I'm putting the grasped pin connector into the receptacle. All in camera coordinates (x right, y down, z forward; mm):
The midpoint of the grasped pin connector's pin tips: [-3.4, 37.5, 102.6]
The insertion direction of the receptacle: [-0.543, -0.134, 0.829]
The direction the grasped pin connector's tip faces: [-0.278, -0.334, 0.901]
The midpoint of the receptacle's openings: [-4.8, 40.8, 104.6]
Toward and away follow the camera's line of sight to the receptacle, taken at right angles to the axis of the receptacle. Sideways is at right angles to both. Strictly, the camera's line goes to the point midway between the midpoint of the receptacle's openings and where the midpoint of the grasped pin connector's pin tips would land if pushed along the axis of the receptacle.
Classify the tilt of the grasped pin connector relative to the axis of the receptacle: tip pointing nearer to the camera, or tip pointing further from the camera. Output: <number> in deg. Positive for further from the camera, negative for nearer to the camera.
3
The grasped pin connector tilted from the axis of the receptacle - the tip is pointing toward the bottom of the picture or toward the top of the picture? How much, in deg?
Up, 19°
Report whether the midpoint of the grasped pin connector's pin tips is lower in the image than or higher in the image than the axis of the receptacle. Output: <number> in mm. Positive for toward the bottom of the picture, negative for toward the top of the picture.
-2.7
